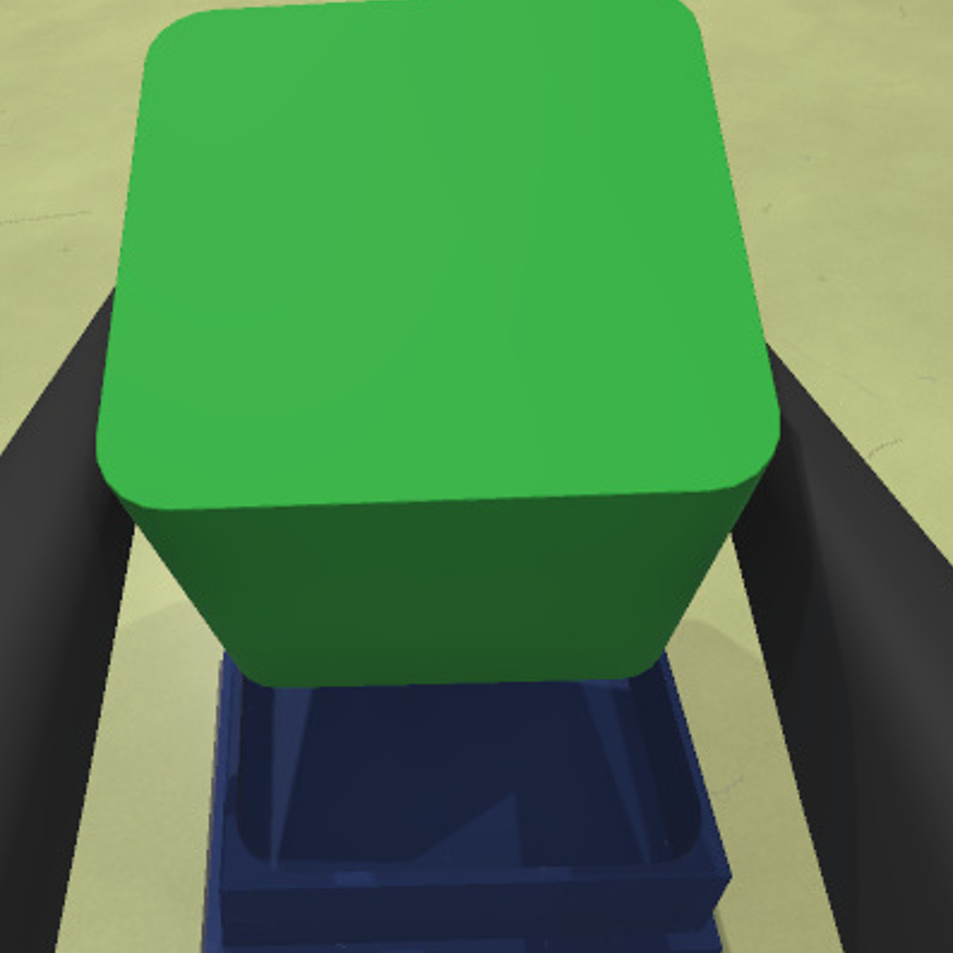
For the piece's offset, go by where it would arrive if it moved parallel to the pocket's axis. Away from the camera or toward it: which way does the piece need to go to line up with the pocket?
toward

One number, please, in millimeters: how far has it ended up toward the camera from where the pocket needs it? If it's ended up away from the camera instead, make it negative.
-15 mm

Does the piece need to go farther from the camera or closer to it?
Closer to the camera, by 15 mm.

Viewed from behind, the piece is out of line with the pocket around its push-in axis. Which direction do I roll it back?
Counterclockwise

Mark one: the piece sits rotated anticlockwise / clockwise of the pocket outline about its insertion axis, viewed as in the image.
clockwise

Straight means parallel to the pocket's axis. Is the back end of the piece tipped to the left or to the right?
left

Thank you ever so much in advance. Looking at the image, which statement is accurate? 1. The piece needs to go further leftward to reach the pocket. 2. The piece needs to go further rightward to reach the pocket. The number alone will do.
2

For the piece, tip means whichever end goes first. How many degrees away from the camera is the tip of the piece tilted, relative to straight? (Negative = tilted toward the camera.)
21°
